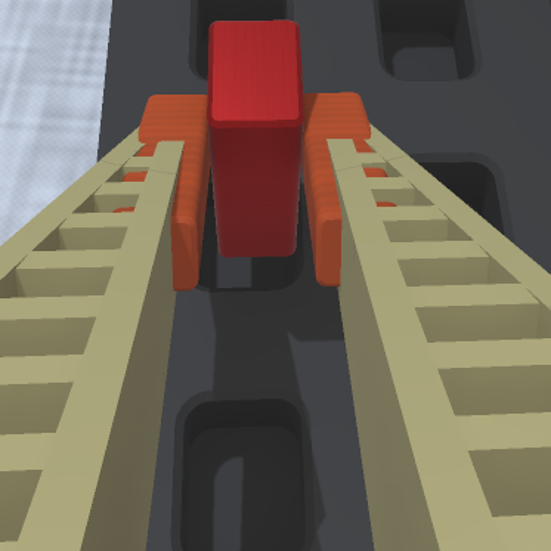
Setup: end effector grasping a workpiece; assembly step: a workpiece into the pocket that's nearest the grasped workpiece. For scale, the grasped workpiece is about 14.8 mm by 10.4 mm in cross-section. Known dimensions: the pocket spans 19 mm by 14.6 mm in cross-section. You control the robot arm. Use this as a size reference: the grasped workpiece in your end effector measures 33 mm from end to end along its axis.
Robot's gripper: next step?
Shift the workpiece 2.0 mm to the left. Then push it straight in.

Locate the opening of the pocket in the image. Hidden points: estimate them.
(242, 220)

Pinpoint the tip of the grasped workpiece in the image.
(256, 209)

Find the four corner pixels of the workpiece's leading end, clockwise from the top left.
(223, 167), (288, 166), (291, 253), (222, 255)

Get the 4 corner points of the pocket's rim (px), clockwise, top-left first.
(191, 163), (292, 161), (297, 282), (187, 285)

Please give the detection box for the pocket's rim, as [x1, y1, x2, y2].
[187, 161, 297, 285]

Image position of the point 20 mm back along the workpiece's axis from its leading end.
(255, 131)

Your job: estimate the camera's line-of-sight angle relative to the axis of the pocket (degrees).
27°

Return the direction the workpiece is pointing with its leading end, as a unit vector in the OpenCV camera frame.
[-0.07, 0.57, 0.82]

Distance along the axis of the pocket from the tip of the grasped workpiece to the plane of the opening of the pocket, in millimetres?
1.9 mm

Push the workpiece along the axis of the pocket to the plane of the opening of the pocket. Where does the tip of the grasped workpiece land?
(256, 216)

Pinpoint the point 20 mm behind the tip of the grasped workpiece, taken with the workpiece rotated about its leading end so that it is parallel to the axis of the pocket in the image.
(255, 132)

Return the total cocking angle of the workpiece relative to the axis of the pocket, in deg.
0°
